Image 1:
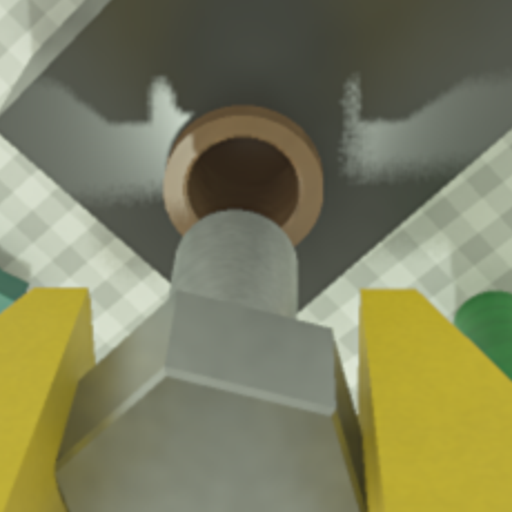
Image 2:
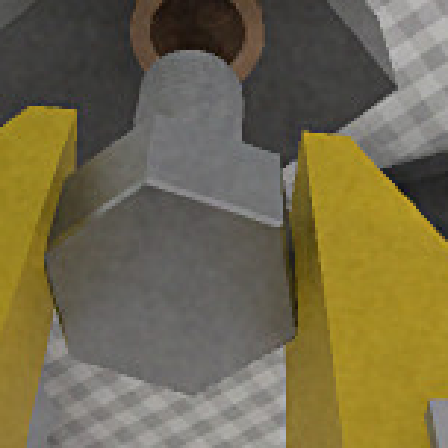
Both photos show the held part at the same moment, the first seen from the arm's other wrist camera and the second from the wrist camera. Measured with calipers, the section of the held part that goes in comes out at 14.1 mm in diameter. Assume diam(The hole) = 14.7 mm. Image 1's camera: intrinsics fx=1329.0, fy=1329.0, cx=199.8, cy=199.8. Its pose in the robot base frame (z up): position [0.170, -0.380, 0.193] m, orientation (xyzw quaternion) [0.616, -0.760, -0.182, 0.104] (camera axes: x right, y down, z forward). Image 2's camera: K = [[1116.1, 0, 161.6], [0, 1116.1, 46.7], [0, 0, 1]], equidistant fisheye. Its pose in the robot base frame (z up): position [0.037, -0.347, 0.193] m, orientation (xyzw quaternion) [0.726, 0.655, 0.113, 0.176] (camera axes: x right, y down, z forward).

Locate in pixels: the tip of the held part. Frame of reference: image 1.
(236, 266)
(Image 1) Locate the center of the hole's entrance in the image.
(243, 190)
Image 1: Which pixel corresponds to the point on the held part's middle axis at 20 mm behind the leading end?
(227, 354)
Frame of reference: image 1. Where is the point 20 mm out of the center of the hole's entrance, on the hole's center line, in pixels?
(236, 259)
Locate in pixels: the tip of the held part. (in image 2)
(191, 96)
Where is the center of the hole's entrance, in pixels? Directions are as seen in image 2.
(197, 34)
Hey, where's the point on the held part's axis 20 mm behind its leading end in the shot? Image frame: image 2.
(183, 170)
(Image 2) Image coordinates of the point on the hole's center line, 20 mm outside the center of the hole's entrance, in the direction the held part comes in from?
(191, 91)
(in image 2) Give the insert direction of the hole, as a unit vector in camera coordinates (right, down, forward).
[0.07, -0.40, 0.91]
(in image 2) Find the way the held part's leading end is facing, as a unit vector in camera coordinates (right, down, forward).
[0.07, -0.40, 0.91]
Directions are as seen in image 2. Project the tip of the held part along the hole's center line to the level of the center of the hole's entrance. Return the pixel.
(197, 34)
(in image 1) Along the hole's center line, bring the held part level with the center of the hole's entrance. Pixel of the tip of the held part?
(243, 190)
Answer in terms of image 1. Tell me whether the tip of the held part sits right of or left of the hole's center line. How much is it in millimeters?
0.0 mm
